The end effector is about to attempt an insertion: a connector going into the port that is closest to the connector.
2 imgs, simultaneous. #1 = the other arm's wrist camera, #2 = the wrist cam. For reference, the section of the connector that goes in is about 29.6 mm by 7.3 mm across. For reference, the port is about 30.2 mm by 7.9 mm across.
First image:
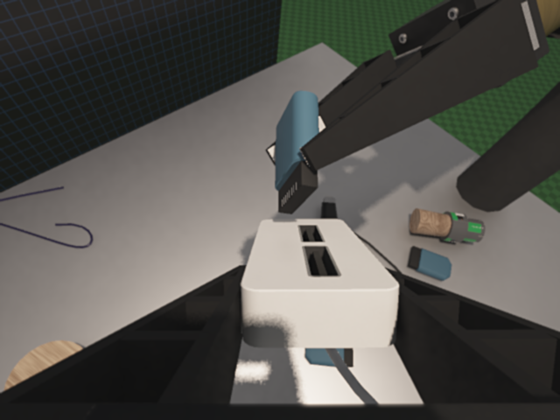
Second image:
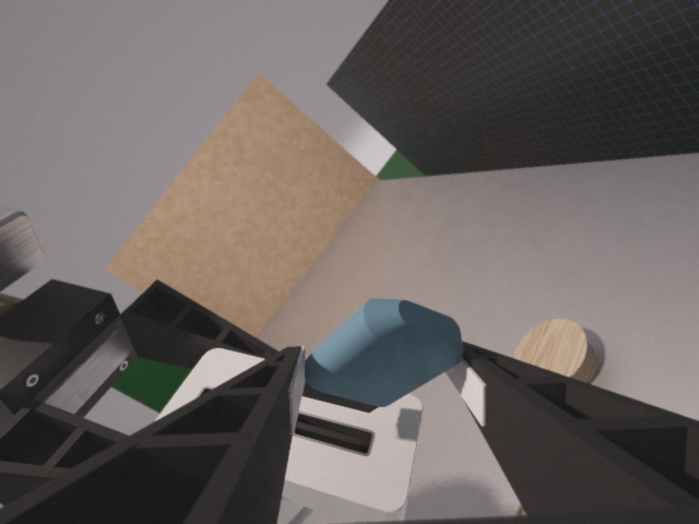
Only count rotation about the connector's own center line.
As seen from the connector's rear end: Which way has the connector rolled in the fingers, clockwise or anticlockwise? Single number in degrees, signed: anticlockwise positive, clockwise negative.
-3.3
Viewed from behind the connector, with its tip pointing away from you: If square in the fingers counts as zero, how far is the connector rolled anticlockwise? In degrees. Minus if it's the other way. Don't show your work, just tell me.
-3.3
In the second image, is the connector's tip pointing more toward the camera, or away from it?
away
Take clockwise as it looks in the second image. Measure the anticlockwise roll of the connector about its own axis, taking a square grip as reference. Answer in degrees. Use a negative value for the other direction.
-3.3
